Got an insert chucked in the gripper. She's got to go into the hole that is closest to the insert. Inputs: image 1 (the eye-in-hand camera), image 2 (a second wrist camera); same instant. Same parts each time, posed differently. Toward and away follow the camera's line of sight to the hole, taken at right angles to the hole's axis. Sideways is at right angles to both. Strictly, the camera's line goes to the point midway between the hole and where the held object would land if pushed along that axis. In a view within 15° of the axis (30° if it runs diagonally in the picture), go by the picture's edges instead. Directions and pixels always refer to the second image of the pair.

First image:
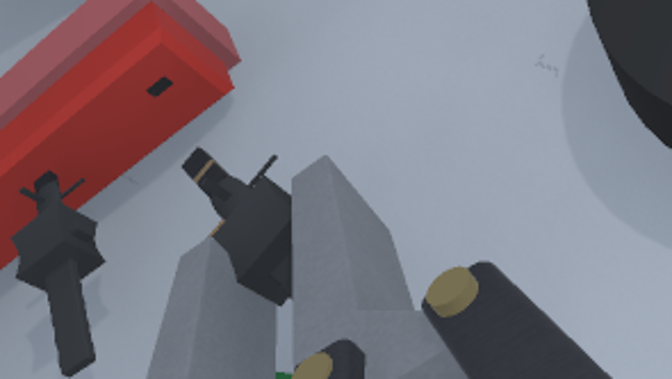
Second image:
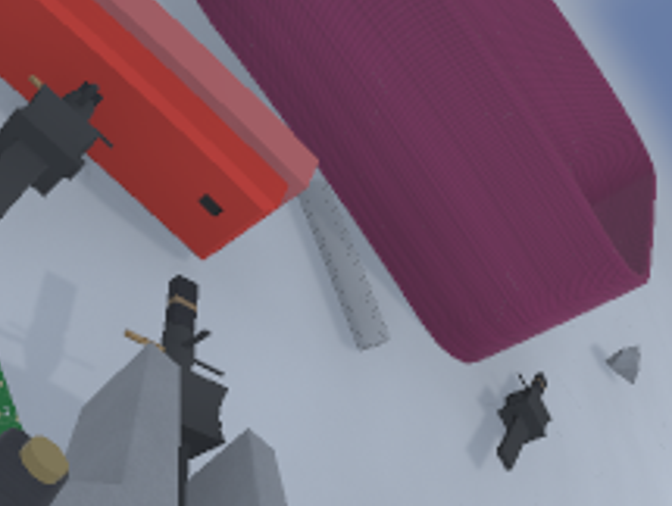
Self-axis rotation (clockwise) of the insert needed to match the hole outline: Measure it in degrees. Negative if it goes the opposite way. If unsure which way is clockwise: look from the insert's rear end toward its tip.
0.0
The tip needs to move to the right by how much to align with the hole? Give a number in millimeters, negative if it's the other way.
-3.3
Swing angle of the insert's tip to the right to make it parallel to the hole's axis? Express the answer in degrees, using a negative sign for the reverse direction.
18.9

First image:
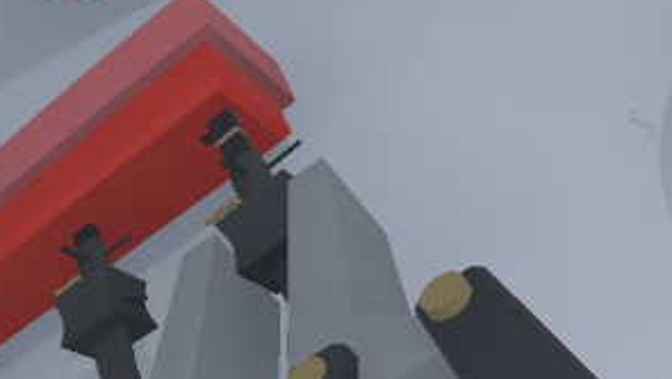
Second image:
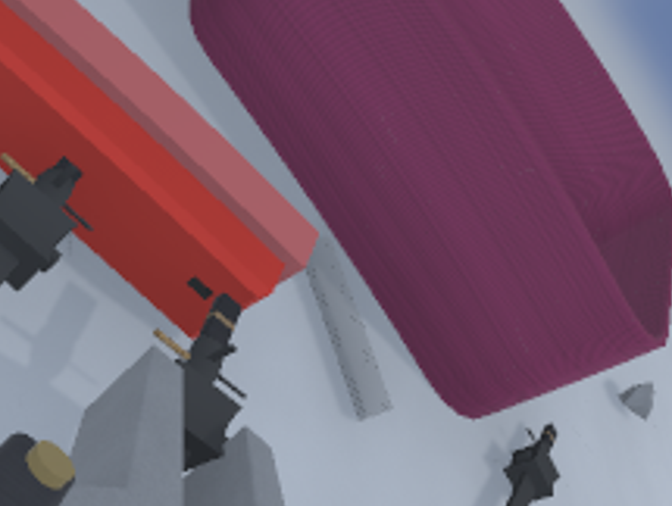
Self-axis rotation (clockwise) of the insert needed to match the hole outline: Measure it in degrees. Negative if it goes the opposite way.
0.0
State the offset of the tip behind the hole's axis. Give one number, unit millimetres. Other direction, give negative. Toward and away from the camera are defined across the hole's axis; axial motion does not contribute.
-3.3
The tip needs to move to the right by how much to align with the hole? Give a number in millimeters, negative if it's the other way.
-6.4
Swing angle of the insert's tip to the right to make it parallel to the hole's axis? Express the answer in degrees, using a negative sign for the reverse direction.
3.4

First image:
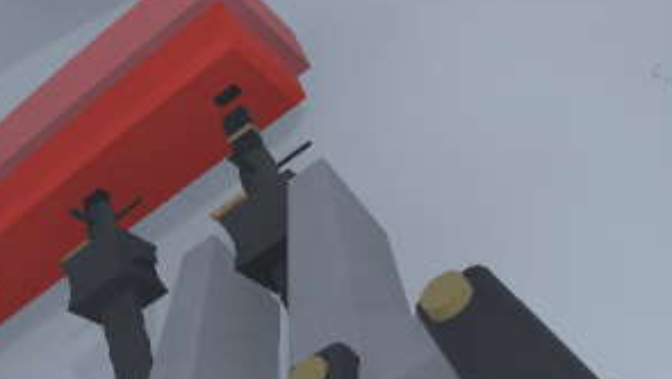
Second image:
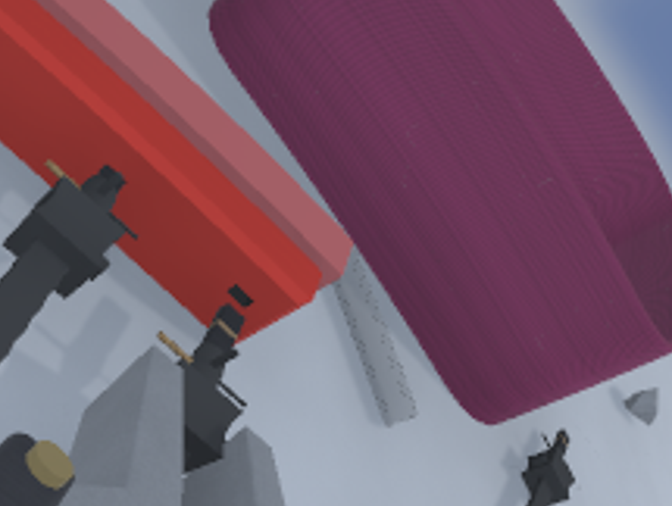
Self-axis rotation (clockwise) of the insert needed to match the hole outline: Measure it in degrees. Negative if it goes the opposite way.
0.0
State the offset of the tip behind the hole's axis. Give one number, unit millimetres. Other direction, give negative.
0.0
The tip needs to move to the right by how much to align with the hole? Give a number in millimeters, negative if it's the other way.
0.0
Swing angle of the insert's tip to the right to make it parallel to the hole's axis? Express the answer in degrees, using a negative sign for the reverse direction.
0.0

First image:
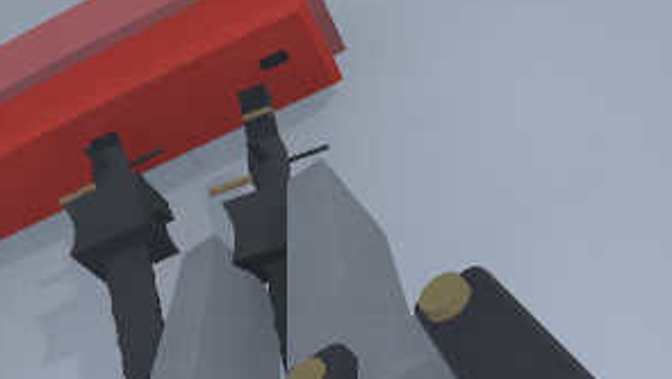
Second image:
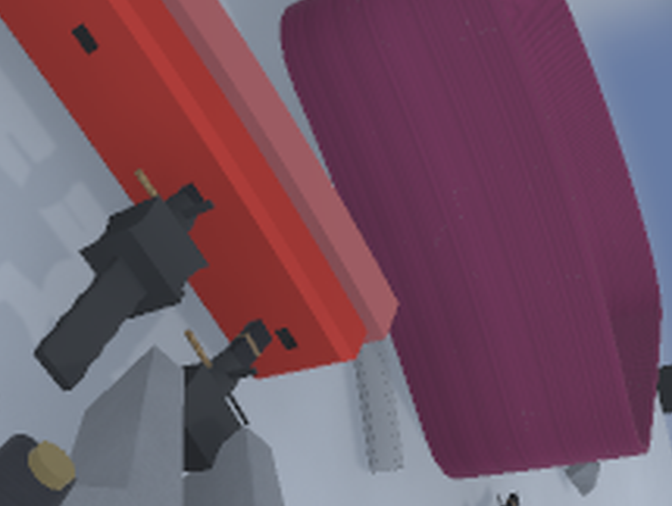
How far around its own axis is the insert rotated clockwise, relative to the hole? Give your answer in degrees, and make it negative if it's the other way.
-1.2
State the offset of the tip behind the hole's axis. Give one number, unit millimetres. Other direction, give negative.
-2.4
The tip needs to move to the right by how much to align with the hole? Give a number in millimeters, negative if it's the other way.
5.3
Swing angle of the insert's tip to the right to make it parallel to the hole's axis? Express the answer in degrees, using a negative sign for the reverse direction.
-8.3
